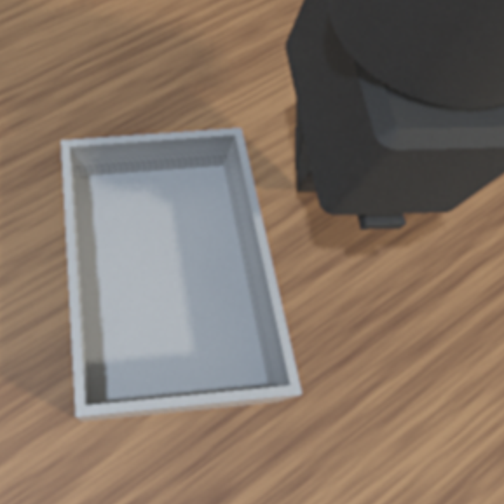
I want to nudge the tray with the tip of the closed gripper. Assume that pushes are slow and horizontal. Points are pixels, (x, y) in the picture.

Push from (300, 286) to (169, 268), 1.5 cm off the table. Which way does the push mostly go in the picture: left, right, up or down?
left

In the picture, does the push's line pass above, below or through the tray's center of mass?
Through it

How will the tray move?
It slides along with almost no turn.
